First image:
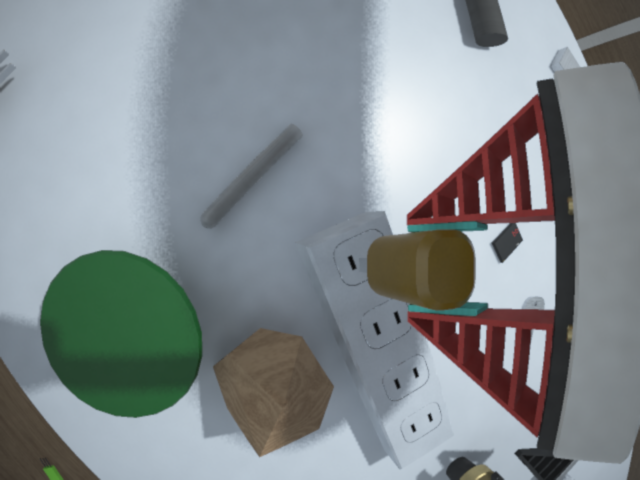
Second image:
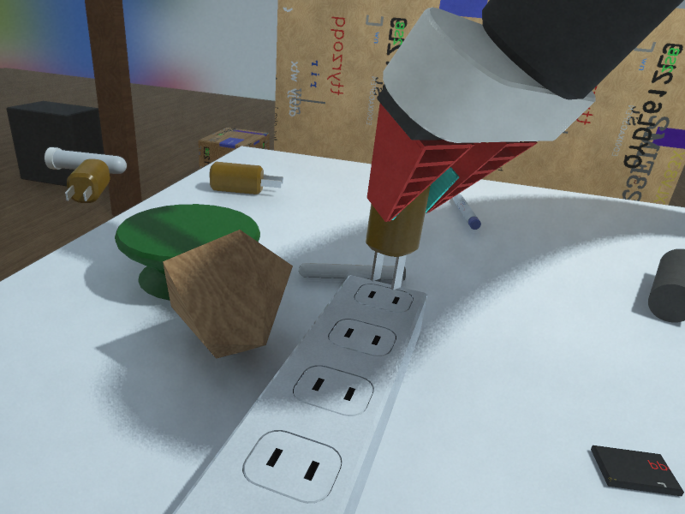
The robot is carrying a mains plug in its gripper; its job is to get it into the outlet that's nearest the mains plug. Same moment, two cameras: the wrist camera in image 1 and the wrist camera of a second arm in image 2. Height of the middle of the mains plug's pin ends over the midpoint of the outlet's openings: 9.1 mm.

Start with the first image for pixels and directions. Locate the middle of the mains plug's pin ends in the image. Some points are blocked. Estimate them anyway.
[373, 264]

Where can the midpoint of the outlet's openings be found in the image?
[363, 257]

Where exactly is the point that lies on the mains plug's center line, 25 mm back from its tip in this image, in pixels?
[396, 266]

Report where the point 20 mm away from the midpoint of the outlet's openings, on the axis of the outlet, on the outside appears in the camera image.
[381, 262]

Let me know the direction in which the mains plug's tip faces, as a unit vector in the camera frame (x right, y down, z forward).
[-0.25, 0.03, 0.97]

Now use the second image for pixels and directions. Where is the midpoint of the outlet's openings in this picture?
[383, 297]

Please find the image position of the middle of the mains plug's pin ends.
[385, 284]

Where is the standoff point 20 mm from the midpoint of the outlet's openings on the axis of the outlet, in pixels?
[388, 262]

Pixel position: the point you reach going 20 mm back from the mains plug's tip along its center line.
[391, 246]

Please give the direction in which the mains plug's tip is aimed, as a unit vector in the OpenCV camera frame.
[-0.12, 0.93, 0.35]

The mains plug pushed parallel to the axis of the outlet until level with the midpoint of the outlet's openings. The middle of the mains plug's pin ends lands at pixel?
[383, 299]

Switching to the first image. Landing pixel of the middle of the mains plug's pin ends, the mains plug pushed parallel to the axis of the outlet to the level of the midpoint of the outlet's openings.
[365, 262]

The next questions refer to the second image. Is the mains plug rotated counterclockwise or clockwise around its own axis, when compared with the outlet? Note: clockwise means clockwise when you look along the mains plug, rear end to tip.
Clockwise

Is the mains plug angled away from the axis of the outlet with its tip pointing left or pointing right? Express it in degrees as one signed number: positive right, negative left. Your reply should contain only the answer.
-1

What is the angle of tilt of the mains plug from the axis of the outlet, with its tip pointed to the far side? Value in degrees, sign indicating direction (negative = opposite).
-6

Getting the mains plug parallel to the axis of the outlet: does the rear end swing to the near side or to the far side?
Near side

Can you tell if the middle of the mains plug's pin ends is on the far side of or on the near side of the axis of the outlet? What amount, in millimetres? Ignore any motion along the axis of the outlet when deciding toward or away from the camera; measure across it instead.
2.6 mm to the near side

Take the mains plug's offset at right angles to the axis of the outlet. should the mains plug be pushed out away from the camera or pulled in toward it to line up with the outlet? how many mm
pushed out away from the camera, 2.6 mm

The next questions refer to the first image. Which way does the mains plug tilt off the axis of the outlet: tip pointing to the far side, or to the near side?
Far side

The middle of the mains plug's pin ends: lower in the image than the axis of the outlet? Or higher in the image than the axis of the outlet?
Lower

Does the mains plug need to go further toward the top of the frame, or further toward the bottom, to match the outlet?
Further toward the top
